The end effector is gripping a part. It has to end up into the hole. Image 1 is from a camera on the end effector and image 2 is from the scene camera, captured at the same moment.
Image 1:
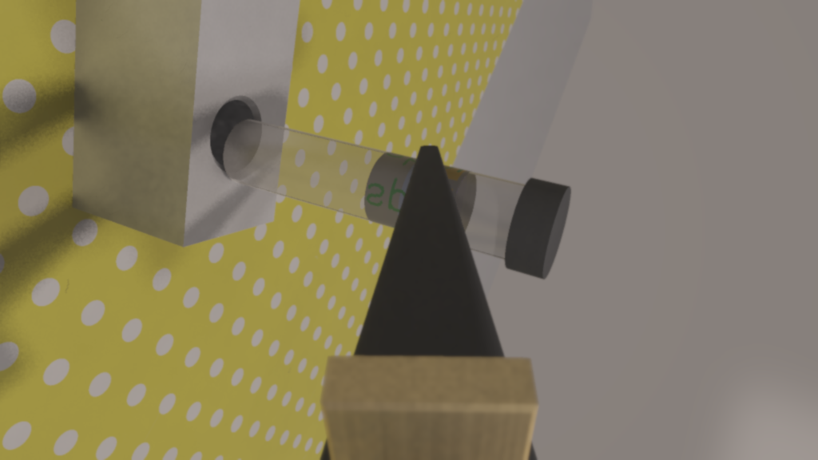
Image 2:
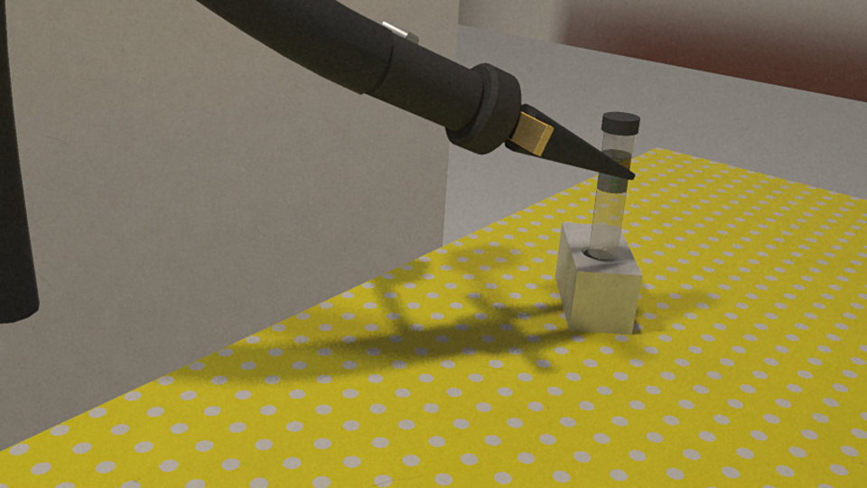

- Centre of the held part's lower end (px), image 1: [243, 151]
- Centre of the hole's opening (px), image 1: [237, 134]
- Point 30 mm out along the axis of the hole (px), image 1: [312, 154]
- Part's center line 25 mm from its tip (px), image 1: [304, 166]
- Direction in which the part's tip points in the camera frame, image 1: [-0.90, -0.26, 0.35]
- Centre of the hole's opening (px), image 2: [598, 252]
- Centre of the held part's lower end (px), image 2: [602, 254]
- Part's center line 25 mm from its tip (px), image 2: [606, 224]
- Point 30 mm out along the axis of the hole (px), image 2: [603, 217]
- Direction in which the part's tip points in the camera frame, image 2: [-0.04, 0.92, 0.40]
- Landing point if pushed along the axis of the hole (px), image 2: [602, 256]
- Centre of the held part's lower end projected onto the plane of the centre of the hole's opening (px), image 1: [240, 150]

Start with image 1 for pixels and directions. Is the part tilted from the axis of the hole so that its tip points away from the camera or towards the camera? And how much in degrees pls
1° away

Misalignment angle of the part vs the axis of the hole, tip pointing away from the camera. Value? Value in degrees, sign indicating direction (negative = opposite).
1

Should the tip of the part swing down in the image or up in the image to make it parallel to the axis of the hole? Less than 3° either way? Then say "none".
none

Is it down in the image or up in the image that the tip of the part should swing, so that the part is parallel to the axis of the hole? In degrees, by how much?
1° up

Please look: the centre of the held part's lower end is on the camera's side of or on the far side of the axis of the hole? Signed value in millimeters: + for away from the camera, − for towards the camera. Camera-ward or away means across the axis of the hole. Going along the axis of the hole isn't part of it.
3.5

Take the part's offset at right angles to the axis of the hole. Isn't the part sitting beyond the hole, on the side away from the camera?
Yes
